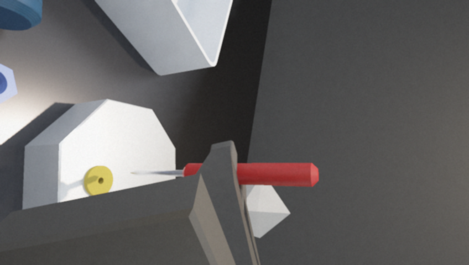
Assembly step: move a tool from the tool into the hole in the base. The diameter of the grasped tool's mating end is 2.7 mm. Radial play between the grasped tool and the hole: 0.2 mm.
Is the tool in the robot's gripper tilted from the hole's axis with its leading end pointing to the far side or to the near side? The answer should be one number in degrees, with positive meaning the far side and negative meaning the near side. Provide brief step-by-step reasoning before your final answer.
Leading end at (130, 172)
50 mm back along its center line: (230, 173)
If it were straight, that would be at (229, 171)
The difference has a component of 1.2 px to the far side
At about 1.02 px/mm, that's 1.2 / 1.02 = 1.2 mm
Its tail end leans asin(1.2 / 50) = 1° that way, so its leading end points to the near side
Answer: -1
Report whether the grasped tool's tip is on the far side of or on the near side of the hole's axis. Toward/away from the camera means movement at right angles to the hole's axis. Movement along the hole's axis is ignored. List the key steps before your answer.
Leading end at (130, 172), hole at (100, 180)
Gap along the axis ≈ 12.5 mm
Pushed straight in, it lands at (109, 173)
Its miss has a component of 8.3 px to the far side
Scale that way ≈ 1.79 px/mm
Offset = 8.3 / 1.79 = 4.6 mm
Answer: Far side
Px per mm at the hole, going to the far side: 1.9
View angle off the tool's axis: 47°
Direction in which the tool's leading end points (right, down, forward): [-0.94, 0.04, 0.34]
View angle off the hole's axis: 41°
